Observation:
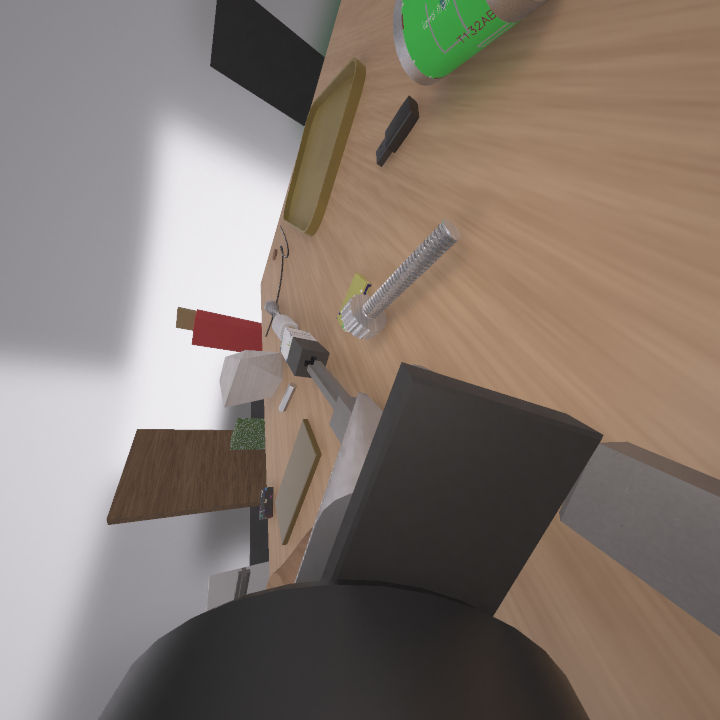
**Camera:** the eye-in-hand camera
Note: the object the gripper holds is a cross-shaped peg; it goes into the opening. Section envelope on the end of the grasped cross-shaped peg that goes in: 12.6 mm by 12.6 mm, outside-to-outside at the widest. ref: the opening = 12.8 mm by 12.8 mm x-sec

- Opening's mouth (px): [312, 364]
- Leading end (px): [315, 368]
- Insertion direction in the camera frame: [-0.43, -0.35, 0.83]
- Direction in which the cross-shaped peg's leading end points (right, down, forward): [-0.43, -0.36, 0.83]
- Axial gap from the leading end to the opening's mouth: 7.7 mm
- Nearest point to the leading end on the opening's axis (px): [315, 368]
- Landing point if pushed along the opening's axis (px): [312, 364]

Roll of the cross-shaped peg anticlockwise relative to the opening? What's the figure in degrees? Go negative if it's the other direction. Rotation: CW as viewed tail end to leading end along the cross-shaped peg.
0

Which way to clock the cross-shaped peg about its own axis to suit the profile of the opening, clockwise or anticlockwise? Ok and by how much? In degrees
0°

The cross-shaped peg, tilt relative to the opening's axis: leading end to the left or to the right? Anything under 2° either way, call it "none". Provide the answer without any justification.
none
